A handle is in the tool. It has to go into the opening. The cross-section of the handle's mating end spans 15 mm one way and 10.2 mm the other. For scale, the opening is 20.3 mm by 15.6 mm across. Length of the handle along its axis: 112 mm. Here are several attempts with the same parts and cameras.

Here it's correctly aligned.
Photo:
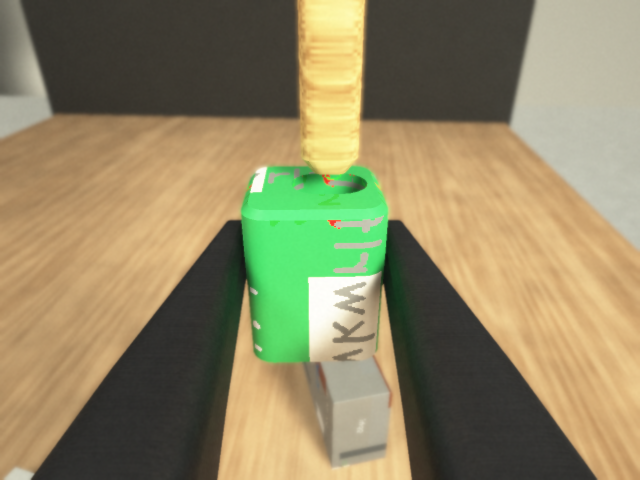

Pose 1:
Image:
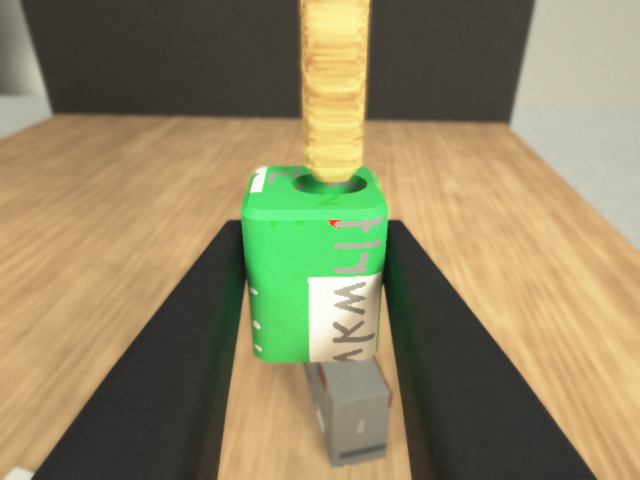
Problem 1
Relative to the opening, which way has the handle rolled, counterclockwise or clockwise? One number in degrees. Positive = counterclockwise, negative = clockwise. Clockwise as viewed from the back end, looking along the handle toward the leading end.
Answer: -1
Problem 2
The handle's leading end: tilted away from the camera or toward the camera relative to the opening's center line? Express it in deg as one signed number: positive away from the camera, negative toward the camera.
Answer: 0
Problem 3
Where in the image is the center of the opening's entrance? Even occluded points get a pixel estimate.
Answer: (329, 183)
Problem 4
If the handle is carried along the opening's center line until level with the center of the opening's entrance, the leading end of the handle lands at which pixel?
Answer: (332, 186)

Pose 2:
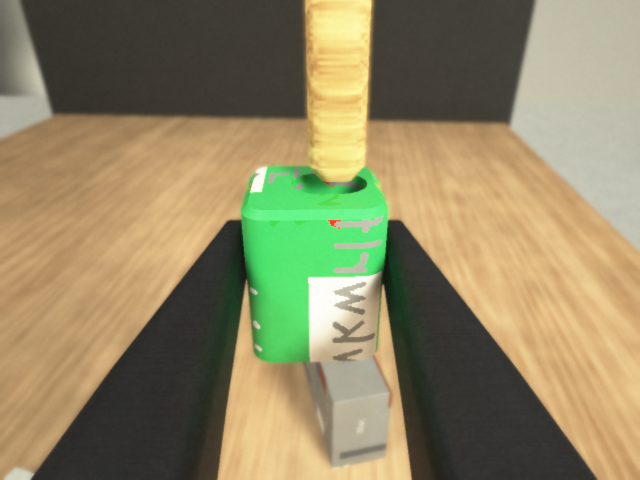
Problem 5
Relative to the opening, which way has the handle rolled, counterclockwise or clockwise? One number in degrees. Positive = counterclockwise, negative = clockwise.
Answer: 0
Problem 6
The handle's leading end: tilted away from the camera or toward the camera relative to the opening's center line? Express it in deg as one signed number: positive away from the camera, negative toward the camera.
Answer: 0
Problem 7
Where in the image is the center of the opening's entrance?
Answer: (329, 183)
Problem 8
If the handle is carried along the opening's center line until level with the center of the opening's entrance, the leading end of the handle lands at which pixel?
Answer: (336, 181)

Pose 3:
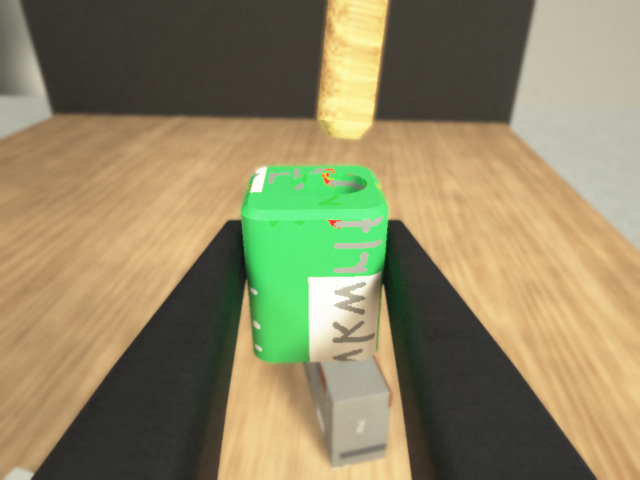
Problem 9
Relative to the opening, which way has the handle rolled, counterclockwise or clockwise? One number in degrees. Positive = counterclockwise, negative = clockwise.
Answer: 22
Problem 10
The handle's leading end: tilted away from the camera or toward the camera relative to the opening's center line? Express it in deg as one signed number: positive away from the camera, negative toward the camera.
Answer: -12
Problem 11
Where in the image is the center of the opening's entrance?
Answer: (329, 183)
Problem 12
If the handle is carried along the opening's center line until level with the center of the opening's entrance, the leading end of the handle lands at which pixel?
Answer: (341, 177)

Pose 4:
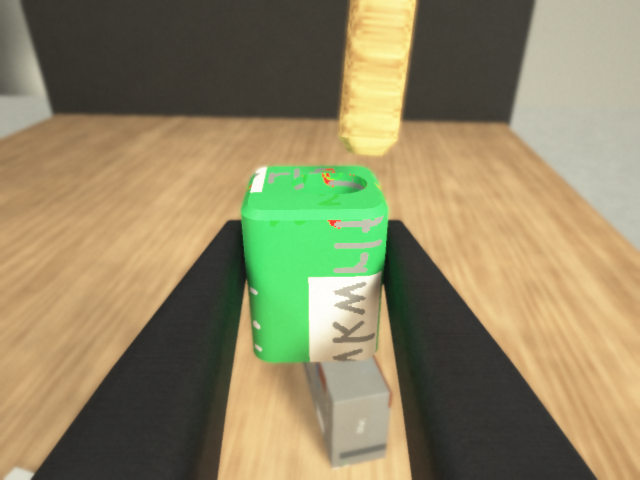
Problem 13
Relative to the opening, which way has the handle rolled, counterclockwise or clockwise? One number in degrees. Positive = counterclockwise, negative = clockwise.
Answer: 2
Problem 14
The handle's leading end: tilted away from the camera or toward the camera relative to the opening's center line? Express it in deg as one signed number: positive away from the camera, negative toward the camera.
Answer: -8
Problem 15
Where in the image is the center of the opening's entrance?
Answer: (329, 183)
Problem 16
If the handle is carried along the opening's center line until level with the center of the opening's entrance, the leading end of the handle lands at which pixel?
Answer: (364, 185)

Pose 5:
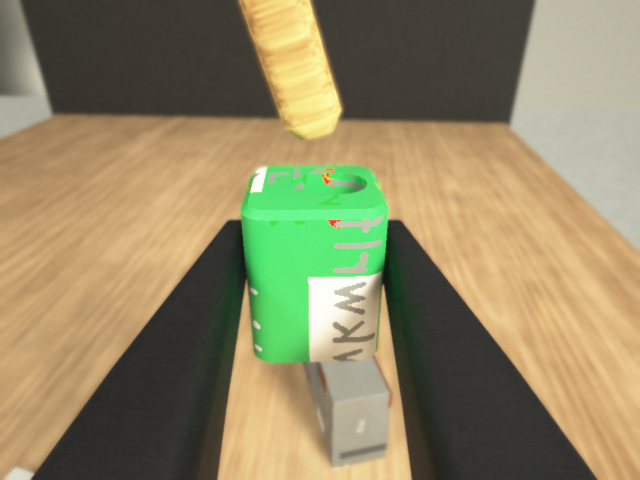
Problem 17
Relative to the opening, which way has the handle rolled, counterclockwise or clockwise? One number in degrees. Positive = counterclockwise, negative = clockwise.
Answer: -2
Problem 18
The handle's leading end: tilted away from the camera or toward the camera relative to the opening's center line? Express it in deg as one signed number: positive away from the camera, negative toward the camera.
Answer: 2
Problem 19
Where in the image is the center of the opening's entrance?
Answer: (329, 183)
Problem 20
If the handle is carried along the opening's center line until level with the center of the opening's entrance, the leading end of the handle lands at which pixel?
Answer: (317, 183)

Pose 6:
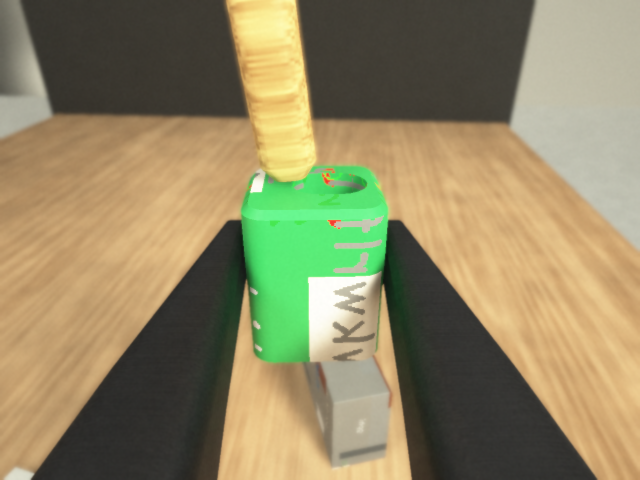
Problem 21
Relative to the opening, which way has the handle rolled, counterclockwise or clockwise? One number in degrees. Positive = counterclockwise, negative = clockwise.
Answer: -4
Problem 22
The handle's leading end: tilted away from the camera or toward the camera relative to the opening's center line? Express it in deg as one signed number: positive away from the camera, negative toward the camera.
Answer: 3
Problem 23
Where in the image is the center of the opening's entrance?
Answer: (329, 183)
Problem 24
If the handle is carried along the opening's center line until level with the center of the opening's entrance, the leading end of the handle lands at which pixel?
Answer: (290, 182)

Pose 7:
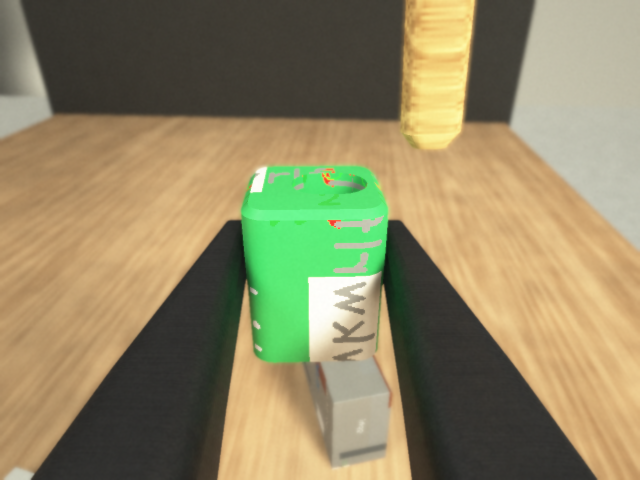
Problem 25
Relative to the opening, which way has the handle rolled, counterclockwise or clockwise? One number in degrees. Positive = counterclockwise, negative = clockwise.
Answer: -2
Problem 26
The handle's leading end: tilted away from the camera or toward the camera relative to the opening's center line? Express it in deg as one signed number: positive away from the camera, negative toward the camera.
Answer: 0
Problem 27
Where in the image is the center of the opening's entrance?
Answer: (329, 183)
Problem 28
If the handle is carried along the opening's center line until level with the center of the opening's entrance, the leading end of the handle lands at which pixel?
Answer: (424, 184)
